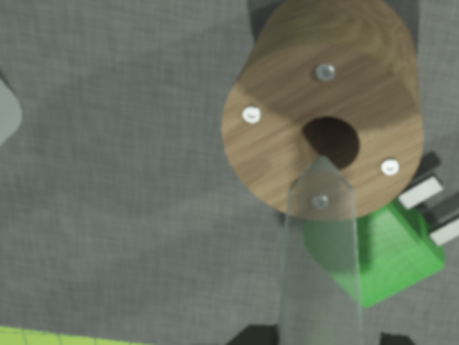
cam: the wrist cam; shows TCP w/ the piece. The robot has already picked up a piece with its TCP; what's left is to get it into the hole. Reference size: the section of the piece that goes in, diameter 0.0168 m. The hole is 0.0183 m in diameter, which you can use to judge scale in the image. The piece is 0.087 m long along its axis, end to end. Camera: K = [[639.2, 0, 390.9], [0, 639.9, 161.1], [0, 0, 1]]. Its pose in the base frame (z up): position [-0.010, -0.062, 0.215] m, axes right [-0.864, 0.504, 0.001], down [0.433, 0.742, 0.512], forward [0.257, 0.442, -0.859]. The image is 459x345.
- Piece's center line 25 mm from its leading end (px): [320, 223]
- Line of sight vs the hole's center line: 30 degrees
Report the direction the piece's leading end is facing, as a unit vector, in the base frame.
[0.02, -0.13, -0.99]
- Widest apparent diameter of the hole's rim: 64 px
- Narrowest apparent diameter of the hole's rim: 55 px
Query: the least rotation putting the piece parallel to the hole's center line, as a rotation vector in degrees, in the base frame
[7, 1, 0]
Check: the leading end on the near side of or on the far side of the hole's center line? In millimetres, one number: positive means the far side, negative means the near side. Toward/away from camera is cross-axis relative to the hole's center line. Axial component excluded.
-0.6
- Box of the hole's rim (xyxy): [296, 116, 360, 171]
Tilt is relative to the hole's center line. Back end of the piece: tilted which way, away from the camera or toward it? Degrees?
Away from the camera, 4°
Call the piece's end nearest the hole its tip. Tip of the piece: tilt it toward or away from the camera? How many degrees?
Away, 4°
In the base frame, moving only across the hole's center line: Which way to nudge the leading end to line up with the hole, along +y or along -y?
+y
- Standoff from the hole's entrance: 11.1 mm
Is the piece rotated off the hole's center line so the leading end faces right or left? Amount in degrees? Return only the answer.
6 degrees left
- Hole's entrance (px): [328, 144]
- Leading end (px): [321, 162]
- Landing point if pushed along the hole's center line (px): [324, 142]
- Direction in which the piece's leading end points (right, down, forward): [-0.08, -0.59, 0.80]
